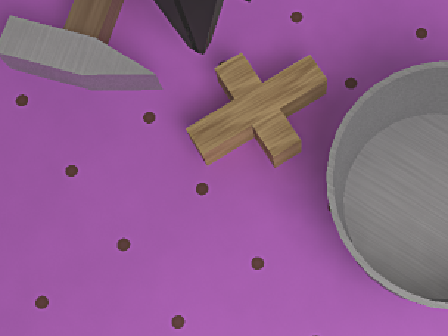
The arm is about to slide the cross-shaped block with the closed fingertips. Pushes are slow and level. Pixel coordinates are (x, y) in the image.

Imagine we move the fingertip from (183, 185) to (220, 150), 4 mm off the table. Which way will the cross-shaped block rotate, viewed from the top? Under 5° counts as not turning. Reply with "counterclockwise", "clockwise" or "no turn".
no turn
